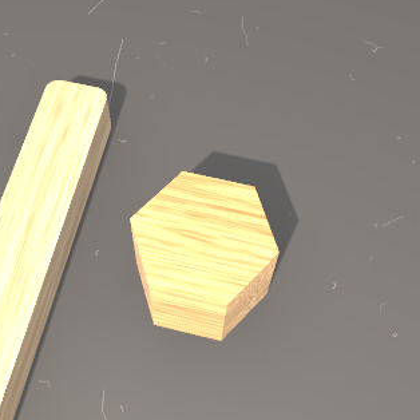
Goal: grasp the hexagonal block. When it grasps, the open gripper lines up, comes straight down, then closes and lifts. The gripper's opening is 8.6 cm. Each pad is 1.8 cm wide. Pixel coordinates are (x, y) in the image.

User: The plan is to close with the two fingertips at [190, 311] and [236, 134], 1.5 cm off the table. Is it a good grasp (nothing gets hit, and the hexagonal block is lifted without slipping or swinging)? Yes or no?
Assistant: No
